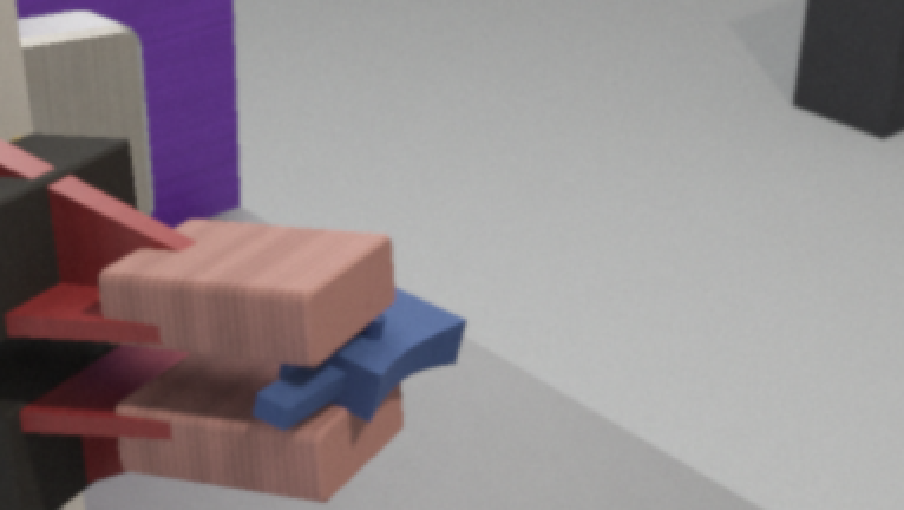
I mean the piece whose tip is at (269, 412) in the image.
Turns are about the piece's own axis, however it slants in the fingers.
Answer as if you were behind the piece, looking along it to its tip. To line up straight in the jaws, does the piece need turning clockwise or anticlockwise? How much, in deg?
17.0 degrees clockwise

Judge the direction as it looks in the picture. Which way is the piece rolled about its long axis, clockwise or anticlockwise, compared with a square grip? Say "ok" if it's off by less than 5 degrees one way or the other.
clockwise

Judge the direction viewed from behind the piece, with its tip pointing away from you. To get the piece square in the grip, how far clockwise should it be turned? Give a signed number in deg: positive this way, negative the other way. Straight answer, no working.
17.0
